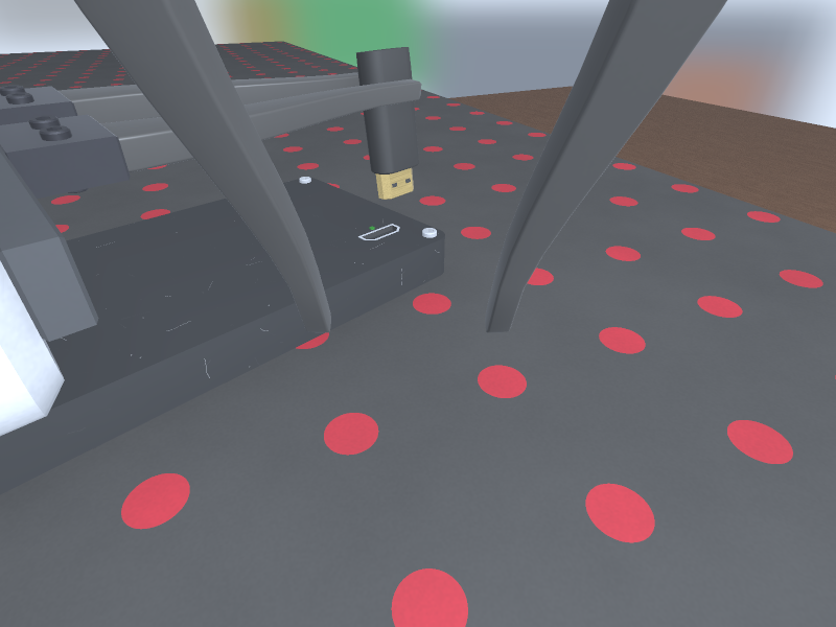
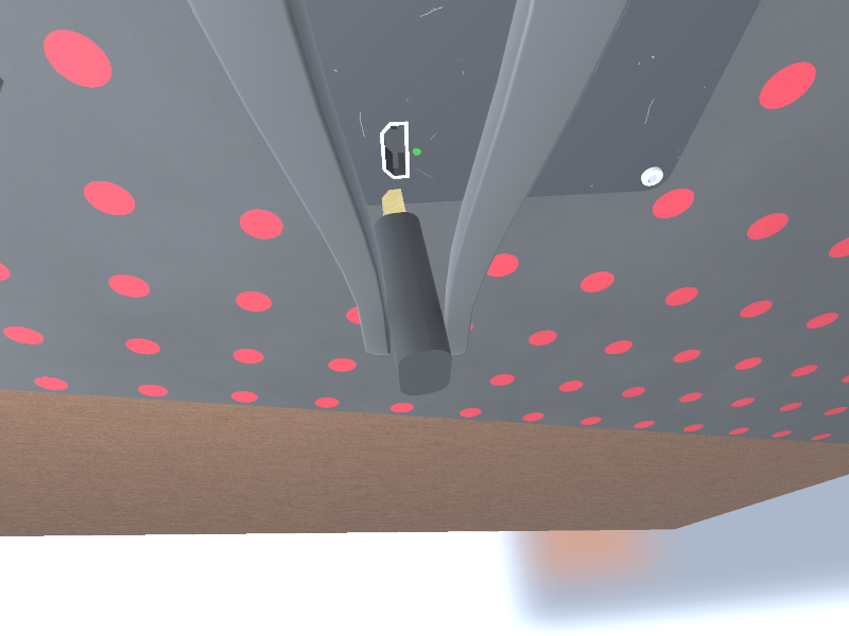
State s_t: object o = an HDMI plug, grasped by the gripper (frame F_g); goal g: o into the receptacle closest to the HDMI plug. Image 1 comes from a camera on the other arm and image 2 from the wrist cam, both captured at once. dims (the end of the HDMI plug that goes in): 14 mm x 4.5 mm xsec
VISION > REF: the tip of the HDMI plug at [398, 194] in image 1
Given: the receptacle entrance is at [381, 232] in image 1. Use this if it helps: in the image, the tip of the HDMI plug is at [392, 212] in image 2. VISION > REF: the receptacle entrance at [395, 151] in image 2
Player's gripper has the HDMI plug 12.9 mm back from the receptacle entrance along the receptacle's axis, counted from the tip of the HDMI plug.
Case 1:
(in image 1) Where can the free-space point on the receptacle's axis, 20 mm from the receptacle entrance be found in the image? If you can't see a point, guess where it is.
[378, 177]

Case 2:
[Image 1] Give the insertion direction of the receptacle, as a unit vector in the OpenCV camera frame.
[0.01, 0.84, 0.55]

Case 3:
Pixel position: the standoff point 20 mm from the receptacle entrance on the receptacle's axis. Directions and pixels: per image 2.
[399, 210]

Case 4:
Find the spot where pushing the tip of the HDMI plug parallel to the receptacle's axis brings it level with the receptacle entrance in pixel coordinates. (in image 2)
[390, 176]

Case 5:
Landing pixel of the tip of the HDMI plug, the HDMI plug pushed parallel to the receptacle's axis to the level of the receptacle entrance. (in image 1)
[399, 228]

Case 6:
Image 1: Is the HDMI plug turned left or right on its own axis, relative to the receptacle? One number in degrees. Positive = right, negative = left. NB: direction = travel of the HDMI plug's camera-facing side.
0

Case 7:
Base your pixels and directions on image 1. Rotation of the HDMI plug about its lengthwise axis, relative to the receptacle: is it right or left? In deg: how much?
0°

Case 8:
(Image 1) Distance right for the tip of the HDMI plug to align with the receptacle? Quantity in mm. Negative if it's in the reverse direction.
-6.6

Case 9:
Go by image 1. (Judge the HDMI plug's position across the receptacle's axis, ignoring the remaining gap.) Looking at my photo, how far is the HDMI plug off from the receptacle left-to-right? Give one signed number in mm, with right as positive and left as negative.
+6.6 mm

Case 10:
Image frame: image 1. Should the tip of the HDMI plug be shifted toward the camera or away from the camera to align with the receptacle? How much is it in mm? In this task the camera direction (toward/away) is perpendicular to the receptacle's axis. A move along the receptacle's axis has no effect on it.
3.4 mm toward

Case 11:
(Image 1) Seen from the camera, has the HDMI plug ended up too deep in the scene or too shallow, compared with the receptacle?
Too deep

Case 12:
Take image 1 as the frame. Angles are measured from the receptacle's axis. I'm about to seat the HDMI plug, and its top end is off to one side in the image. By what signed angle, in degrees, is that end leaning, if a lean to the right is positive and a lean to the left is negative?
-4°

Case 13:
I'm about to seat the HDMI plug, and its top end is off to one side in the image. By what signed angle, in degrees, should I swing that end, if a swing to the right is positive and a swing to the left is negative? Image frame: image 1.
4°

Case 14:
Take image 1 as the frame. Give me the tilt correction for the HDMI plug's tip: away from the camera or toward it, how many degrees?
Away from the camera, 4°

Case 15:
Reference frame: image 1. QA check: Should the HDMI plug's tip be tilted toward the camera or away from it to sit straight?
The tip should be tilted 4° away from the camera.

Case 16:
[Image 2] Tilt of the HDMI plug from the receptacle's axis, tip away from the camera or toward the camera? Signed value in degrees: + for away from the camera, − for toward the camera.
1

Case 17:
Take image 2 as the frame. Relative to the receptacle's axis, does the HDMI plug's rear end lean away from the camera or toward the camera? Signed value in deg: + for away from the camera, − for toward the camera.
-1
